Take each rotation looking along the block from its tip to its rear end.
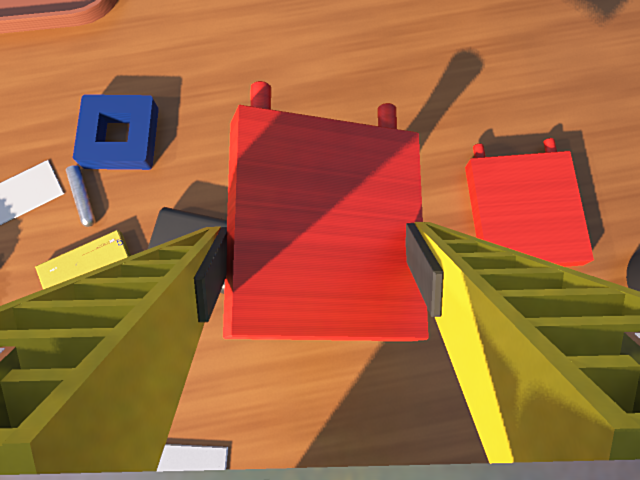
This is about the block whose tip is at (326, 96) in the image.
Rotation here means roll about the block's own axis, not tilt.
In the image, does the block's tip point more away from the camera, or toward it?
away

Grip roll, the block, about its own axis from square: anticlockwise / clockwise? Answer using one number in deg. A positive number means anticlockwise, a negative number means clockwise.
19.8

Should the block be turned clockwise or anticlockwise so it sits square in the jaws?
clockwise
